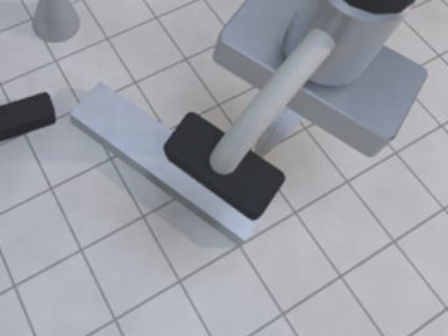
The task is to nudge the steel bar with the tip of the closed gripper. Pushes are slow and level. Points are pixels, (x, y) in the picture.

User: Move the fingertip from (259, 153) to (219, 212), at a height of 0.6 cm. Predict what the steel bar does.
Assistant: It slides, and turns clockwise by about 20° (seen from above).
